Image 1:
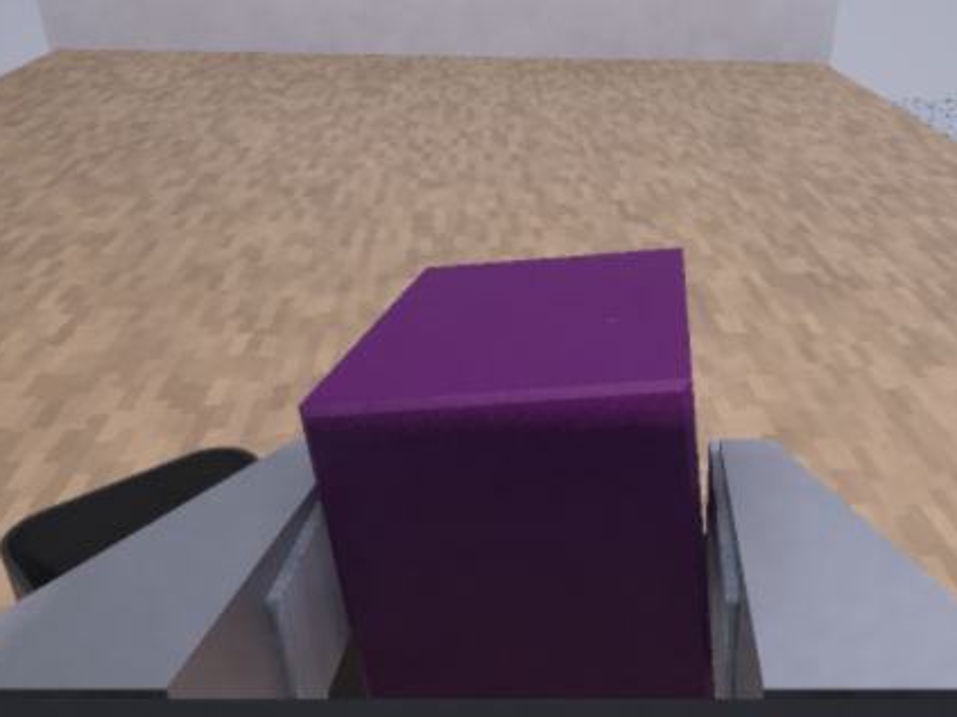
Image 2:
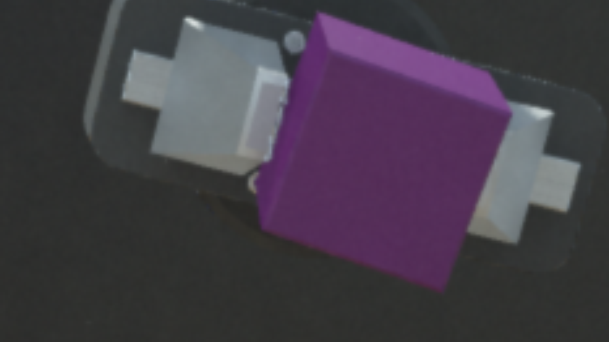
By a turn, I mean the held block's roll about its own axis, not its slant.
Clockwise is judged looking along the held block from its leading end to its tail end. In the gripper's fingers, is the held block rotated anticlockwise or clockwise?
clockwise
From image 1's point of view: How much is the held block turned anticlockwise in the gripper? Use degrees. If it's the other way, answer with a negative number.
5
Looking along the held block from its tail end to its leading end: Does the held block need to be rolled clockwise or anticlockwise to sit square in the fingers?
clockwise
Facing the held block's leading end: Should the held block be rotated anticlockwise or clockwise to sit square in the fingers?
anticlockwise
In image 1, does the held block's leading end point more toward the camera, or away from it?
away
